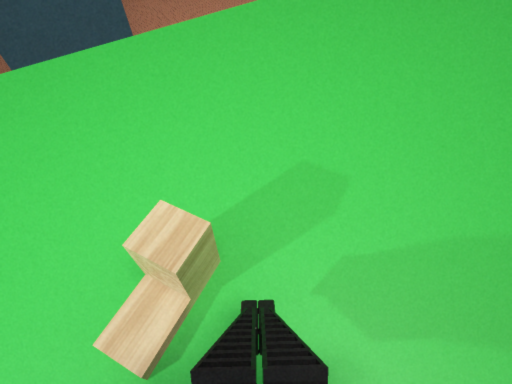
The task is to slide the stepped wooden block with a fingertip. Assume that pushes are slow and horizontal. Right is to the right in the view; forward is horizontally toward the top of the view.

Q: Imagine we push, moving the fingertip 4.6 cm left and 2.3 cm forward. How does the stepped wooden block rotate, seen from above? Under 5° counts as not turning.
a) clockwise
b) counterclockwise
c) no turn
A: c

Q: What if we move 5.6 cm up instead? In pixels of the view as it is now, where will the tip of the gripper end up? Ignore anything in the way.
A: (257, 276)

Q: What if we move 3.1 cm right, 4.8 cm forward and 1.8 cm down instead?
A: (301, 249)
